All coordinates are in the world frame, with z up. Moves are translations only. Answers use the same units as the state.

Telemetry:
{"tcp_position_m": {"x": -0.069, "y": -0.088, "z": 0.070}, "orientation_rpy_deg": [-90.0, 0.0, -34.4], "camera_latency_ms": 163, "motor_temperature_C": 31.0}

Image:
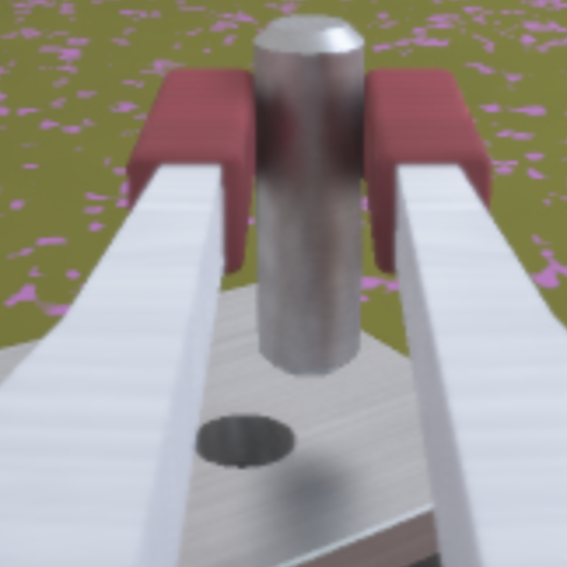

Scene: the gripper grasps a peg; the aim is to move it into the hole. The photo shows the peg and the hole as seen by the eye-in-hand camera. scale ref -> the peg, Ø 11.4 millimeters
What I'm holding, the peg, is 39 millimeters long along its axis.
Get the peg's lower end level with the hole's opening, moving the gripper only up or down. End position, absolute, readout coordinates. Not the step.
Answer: {"x": -0.069, "y": -0.088, "z": 0.062}

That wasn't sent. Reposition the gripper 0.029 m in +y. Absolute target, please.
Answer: {"x": -0.069, "y": -0.059, "z": 0.070}
